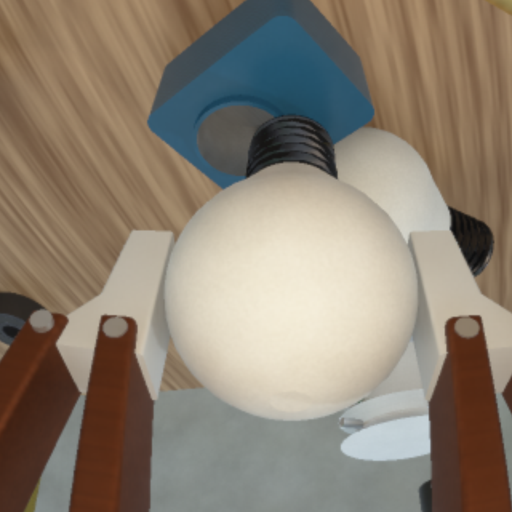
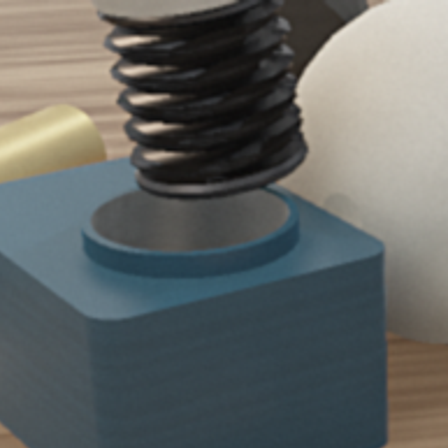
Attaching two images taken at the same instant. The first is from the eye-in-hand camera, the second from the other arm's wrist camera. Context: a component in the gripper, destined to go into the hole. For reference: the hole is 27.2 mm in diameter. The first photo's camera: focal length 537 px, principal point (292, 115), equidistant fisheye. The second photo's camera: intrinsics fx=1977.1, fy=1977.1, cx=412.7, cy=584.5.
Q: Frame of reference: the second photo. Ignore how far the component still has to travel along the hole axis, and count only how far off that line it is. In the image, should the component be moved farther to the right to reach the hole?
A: No
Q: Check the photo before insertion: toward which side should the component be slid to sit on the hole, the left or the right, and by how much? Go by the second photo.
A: The left, 5.0 mm
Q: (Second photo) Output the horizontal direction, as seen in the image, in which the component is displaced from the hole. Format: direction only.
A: right
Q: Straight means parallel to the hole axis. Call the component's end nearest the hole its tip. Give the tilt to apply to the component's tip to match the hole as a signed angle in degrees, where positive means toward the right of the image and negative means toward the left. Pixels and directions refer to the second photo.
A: -7°
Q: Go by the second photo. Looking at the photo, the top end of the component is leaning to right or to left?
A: left
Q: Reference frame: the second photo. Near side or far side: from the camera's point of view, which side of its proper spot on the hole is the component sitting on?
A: Far side
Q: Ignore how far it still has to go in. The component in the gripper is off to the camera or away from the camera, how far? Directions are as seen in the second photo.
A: Away from the camera, 14.1 mm.
